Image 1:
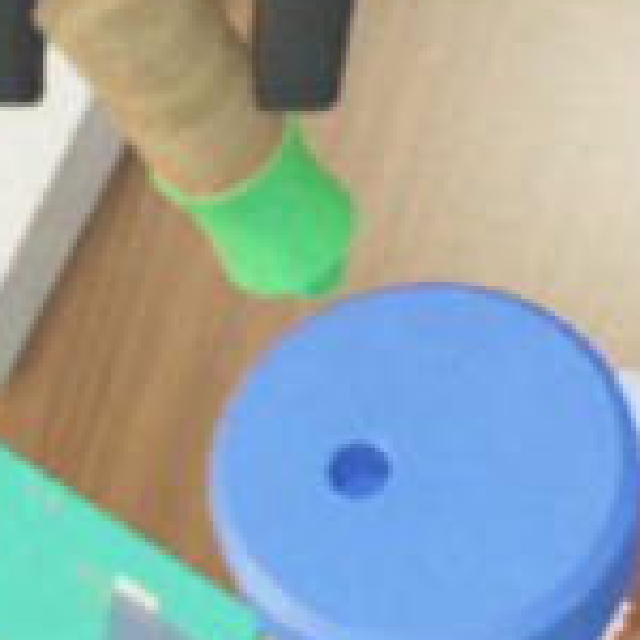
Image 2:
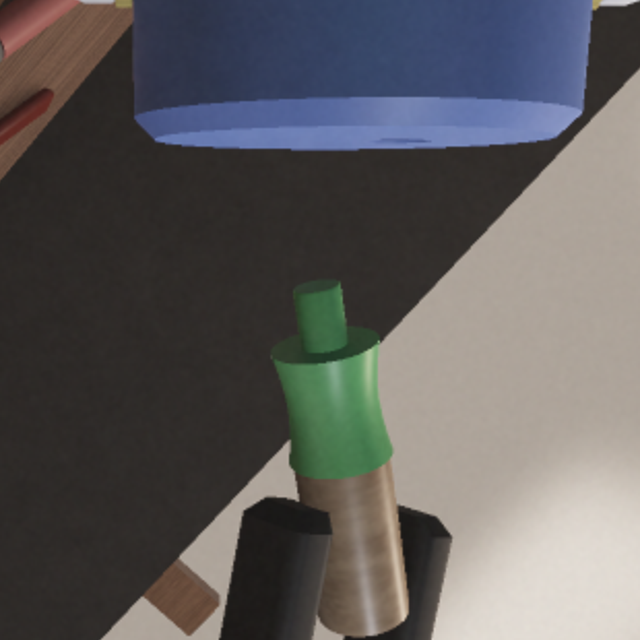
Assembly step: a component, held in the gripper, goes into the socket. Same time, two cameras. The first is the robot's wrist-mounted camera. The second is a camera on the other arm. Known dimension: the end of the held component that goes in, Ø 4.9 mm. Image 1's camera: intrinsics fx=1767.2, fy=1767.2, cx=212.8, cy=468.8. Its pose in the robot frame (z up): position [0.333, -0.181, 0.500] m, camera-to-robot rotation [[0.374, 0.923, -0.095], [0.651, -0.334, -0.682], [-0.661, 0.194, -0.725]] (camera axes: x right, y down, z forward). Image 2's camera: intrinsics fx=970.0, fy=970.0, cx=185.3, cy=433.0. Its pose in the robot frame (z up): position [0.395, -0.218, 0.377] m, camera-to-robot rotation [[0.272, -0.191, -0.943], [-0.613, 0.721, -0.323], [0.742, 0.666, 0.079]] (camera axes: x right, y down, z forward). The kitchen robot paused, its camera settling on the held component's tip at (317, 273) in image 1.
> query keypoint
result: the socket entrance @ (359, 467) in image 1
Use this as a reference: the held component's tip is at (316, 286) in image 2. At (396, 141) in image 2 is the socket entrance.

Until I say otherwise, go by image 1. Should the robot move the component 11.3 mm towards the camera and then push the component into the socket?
No. Swing the component's tail end 14 deg right and 3 deg towards the camera, pivoting on its tip. Then make that move, and slide it straight in.

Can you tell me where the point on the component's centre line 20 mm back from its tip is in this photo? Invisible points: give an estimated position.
(215, 132)

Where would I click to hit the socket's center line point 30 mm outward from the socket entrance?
(311, 276)

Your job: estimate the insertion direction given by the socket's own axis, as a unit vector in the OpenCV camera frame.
[0.19, 0.46, 0.87]

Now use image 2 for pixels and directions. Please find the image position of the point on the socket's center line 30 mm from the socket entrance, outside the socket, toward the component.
(380, 464)

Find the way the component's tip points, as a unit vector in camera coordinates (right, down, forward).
[-0.19, -0.91, -0.38]

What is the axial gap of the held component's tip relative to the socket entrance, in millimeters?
13.8 mm

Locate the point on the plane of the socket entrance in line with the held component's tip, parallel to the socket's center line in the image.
(320, 146)

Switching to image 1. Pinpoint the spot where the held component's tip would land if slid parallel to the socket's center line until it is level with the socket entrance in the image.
(338, 358)

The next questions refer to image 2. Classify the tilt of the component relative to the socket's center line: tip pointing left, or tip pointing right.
left
